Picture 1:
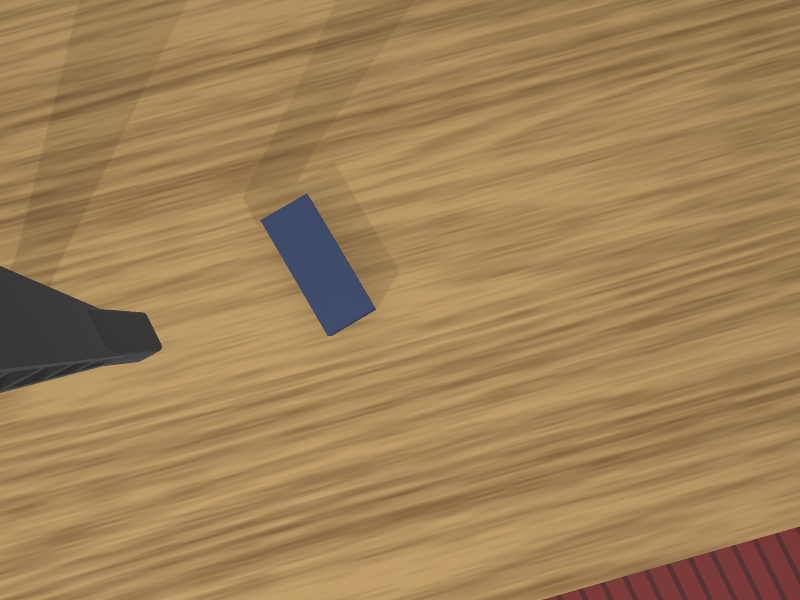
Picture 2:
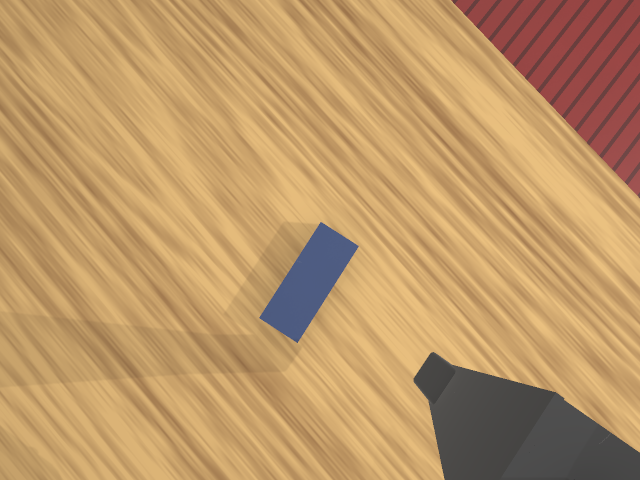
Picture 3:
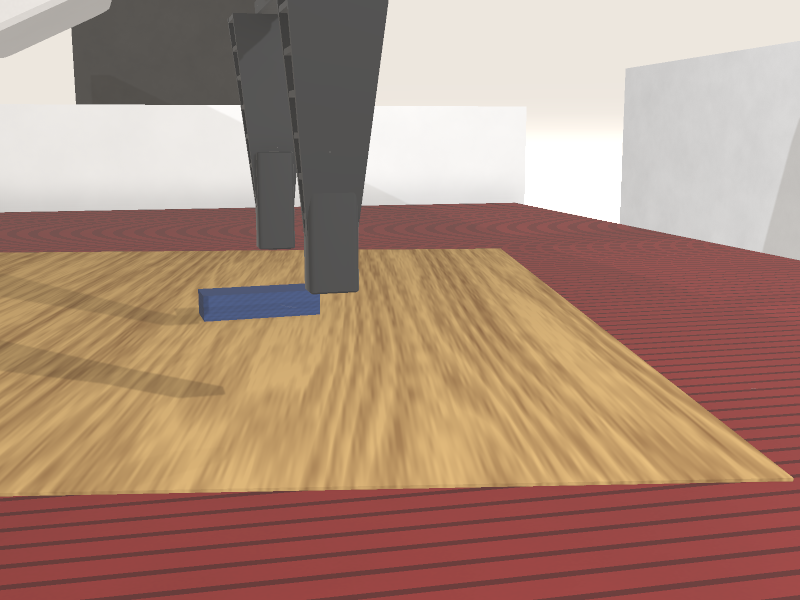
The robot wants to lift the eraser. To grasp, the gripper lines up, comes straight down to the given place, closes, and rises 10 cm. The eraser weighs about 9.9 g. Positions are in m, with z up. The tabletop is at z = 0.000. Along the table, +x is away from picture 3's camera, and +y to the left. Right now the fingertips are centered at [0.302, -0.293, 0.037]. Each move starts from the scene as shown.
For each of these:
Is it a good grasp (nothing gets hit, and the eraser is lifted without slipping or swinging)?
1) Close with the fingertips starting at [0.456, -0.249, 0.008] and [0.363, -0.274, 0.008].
Yes.
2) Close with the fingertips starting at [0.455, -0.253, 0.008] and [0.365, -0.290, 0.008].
Yes.
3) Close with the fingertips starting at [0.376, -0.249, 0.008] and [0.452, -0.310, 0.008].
No.
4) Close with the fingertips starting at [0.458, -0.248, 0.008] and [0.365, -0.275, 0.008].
Yes.
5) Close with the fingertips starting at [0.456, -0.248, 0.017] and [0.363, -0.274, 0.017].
No.
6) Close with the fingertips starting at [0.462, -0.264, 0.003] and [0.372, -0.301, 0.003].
Yes.
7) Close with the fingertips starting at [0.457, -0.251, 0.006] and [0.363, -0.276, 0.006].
Yes.
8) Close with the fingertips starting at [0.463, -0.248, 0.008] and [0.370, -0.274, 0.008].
Yes.
